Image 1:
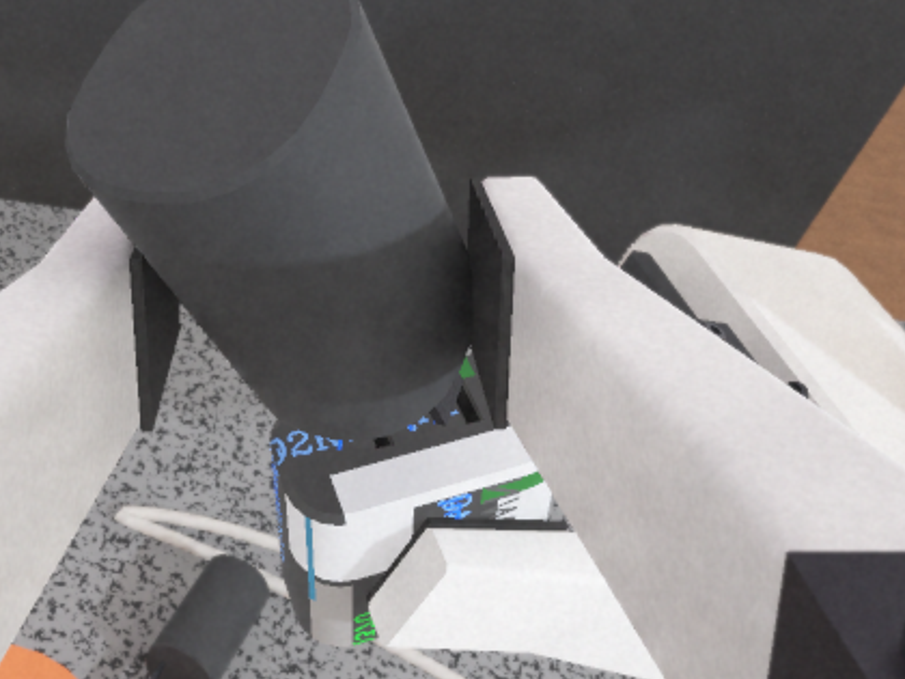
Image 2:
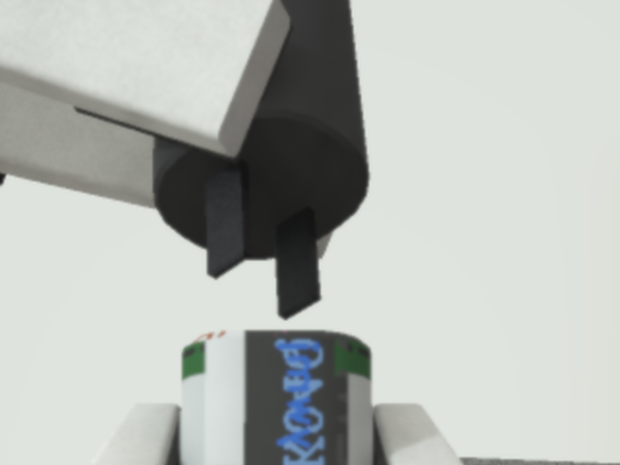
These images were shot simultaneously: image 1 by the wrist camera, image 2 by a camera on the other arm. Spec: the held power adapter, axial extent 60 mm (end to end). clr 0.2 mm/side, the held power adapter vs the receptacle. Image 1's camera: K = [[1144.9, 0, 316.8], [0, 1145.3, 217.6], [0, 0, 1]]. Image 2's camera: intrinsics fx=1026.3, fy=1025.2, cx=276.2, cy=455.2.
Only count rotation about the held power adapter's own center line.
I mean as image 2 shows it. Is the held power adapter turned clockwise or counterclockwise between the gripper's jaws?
Counterclockwise

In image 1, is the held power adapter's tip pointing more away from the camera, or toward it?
Away

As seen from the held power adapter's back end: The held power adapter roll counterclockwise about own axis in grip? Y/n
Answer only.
No

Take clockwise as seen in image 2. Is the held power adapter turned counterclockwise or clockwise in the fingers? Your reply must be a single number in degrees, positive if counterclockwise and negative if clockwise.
+24
